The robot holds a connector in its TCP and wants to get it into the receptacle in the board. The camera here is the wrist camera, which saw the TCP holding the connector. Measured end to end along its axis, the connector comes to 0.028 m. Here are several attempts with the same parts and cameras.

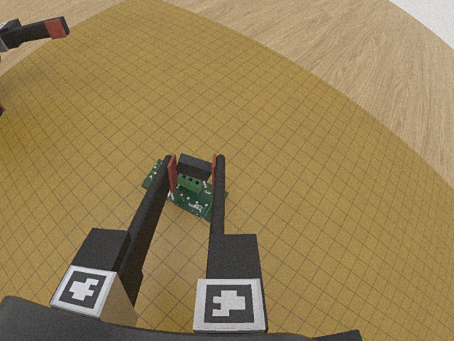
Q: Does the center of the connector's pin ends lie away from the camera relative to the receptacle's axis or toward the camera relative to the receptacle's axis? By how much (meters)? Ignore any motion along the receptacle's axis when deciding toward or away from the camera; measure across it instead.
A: toward, 0.0015 m
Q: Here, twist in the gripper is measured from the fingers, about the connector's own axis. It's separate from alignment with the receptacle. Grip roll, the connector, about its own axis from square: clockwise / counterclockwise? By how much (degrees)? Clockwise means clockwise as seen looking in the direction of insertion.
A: clockwise, 13°
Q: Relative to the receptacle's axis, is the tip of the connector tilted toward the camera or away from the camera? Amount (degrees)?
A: away, 6°
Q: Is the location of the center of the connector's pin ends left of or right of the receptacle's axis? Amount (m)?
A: right, 0.0018 m
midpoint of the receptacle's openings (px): [187, 177]

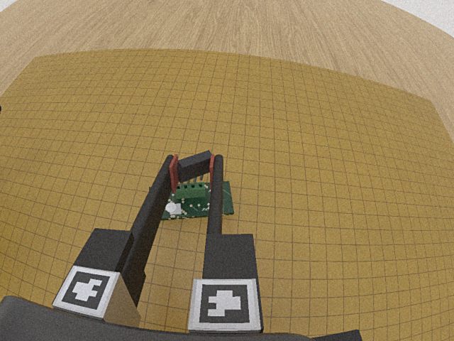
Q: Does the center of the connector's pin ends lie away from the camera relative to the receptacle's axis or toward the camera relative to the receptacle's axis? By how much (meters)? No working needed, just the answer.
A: away, 0.0014 m
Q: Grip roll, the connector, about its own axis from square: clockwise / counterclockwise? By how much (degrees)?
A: counterclockwise, 32°
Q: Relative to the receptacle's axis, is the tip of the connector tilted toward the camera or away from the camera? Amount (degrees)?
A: toward, 1°
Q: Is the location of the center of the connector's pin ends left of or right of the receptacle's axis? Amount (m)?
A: right, 0.0015 m
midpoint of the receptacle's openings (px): [189, 186]
